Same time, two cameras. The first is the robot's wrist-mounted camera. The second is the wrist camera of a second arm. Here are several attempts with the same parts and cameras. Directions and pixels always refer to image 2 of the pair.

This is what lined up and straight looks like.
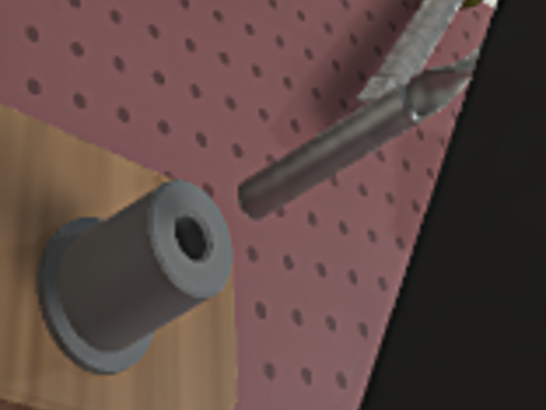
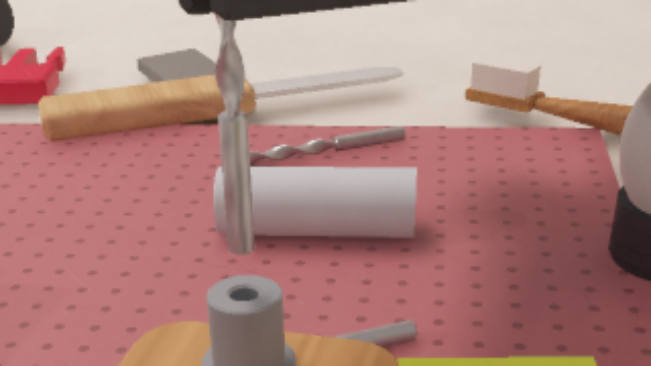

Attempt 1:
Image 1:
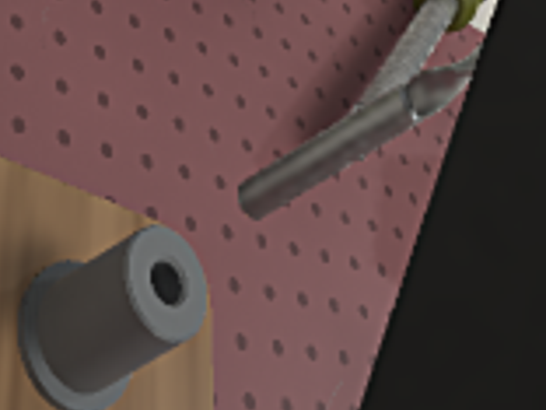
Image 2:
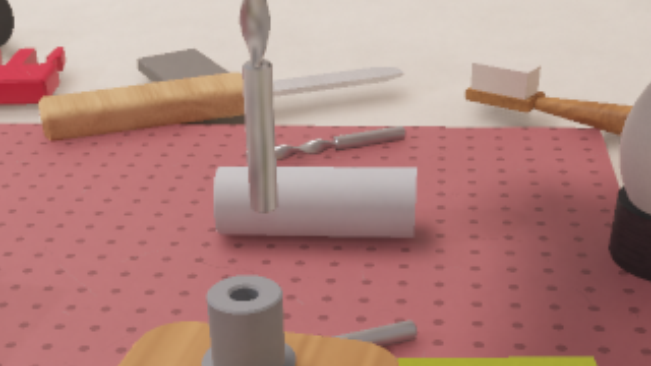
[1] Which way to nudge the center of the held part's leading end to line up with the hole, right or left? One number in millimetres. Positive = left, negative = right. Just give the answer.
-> +4.3
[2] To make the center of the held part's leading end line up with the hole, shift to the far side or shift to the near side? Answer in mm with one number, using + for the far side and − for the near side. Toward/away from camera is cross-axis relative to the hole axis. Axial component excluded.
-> +1.7
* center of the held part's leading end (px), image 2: [264, 208]
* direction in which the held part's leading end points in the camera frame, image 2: [0.05, 0.81, 0.58]
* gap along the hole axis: 16.7 mm

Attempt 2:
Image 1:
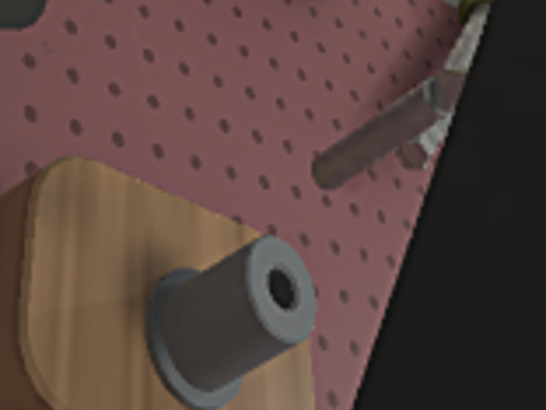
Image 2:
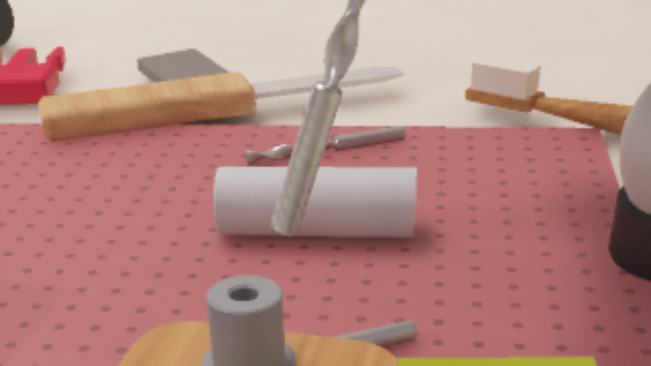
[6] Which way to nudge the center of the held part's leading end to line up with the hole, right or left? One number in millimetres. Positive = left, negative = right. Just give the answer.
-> +7.2
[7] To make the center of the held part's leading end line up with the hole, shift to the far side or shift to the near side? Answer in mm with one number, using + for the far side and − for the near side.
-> +7.5
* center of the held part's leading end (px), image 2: [283, 231]
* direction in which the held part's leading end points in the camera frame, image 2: [-0.27, 0.83, 0.49]
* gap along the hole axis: 15.3 mm

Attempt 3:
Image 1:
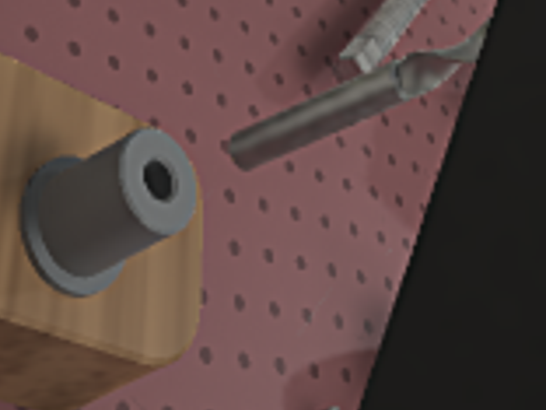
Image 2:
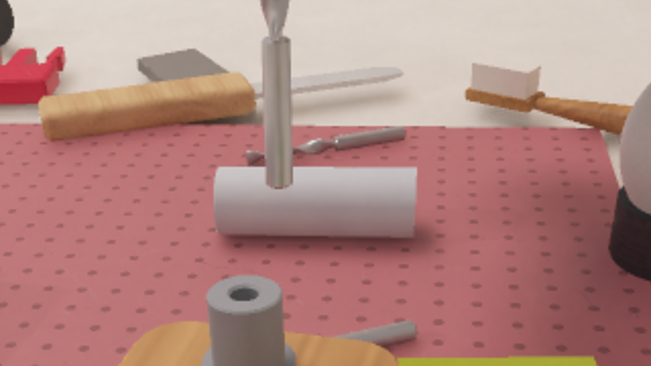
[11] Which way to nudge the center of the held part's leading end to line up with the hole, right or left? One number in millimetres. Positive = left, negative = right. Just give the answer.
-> +7.1
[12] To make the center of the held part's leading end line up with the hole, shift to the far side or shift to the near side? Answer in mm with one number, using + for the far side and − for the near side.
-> -4.4
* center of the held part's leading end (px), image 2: [279, 185]
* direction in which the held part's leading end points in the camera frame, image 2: [0.04, 0.85, 0.52]
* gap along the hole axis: 18.2 mm

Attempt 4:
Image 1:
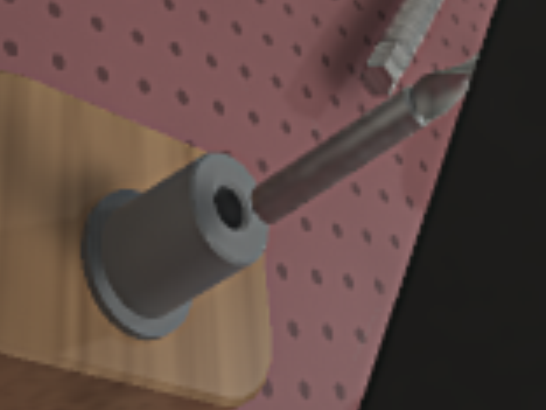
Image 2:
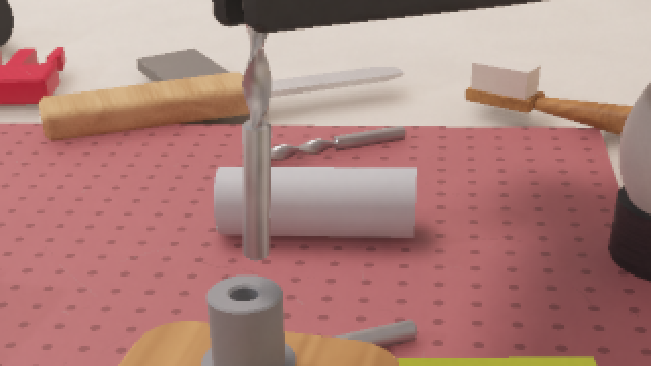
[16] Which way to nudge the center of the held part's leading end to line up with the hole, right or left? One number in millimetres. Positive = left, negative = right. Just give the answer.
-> +2.5
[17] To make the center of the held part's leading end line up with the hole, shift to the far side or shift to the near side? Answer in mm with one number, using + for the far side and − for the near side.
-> -2.6
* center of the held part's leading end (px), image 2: [256, 255]
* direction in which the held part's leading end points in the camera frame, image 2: [0.00, 0.81, 0.59]
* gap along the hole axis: 5.8 mm

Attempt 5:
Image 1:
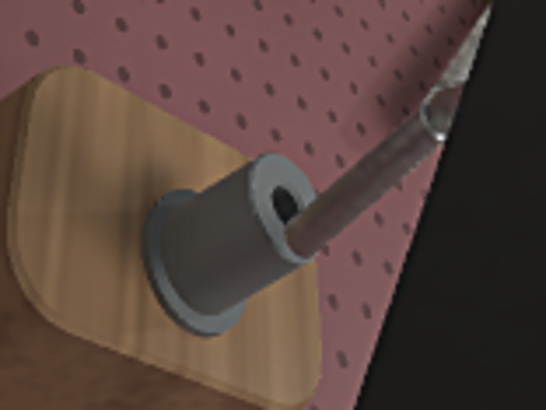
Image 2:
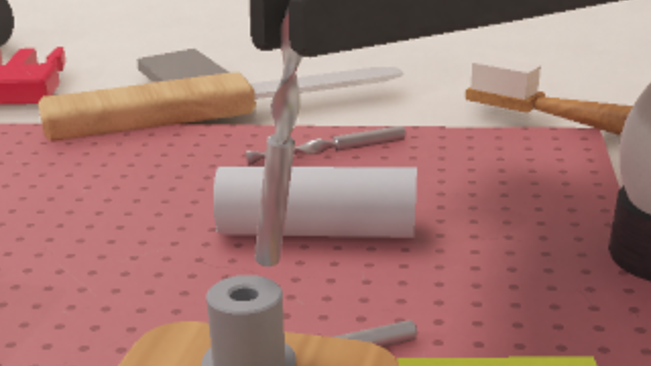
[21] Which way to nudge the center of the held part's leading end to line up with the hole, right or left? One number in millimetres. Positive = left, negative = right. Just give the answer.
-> +4.4
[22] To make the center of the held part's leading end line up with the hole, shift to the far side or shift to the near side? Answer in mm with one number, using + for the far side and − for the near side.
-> -5.8
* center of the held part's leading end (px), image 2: [267, 261]
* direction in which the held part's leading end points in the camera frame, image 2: [-0.09, 0.75, 0.66]
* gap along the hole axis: 3.0 mm
